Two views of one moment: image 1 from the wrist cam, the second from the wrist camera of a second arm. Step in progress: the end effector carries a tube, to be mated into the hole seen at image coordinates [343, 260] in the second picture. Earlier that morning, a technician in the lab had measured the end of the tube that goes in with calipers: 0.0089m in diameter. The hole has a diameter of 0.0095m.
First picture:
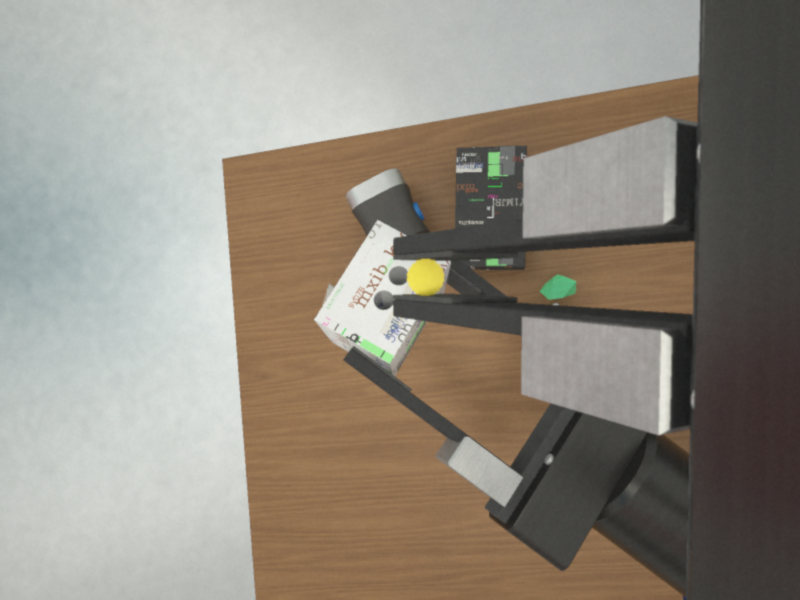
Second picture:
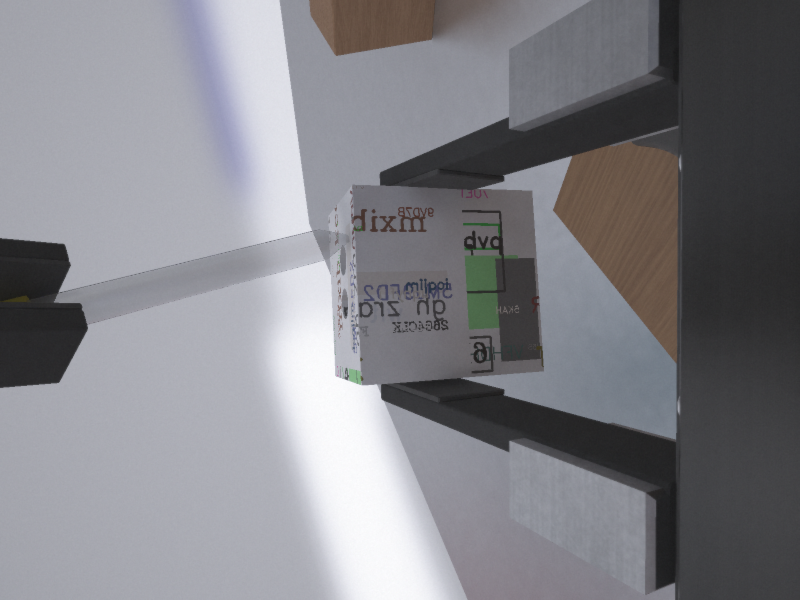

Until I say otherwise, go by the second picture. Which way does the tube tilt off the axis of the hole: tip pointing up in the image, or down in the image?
up
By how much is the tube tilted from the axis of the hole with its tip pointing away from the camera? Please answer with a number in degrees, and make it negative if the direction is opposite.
10
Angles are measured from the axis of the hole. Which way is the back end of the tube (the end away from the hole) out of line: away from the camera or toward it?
Toward it
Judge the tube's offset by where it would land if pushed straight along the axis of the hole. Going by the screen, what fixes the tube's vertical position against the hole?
Bring it lower
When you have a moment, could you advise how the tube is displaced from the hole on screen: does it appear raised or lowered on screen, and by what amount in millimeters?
Raised, 6.6 mm
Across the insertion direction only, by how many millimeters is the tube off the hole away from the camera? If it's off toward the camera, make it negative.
-9.6 mm
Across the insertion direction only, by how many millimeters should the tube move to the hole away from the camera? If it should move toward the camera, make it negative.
+9.6 mm
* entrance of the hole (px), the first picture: [398, 275]
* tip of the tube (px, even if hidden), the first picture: [423, 277]
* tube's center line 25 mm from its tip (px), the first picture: [424, 277]
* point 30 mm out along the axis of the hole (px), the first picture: [396, 253]
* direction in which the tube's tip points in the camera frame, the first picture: [0.04, -0.04, 1.00]
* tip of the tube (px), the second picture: [347, 238]
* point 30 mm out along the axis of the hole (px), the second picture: [241, 261]
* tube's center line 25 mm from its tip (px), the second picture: [264, 259]
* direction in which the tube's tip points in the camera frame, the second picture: [0.86, -0.28, 0.42]
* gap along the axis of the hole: 0.5 mm
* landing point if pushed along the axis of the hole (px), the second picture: [349, 238]
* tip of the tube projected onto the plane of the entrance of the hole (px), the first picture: [423, 277]
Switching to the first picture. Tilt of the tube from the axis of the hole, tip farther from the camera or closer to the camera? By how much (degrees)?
17° farther
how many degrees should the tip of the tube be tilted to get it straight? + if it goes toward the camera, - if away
+17°
